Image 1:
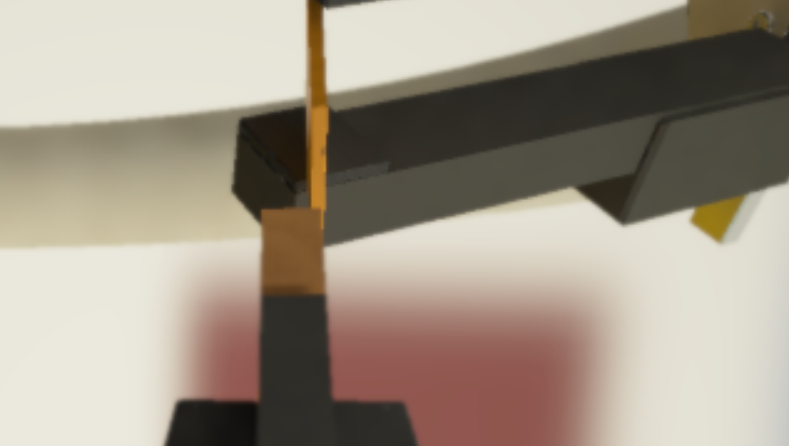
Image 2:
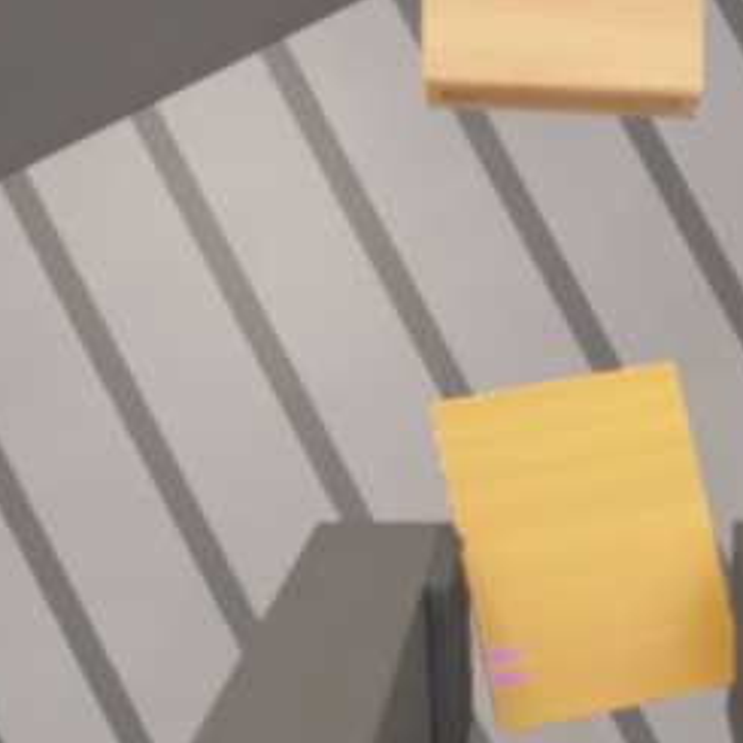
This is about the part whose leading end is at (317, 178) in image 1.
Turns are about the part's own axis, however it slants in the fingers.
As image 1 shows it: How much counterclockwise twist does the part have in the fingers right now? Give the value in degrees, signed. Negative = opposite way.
+8.4
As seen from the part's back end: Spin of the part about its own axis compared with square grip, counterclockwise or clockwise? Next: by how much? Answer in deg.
8.4 degrees clockwise
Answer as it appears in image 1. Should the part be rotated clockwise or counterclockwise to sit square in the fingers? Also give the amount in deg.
8.4 degrees clockwise
